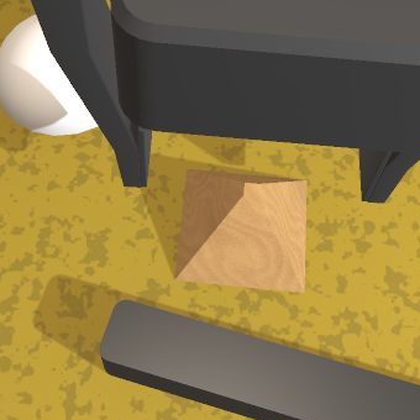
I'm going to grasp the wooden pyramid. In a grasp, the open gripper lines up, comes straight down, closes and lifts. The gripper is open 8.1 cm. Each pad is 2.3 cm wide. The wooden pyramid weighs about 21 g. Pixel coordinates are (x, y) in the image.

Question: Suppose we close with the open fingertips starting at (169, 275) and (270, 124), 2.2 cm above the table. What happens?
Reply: It slips out of the fingers as they lift.
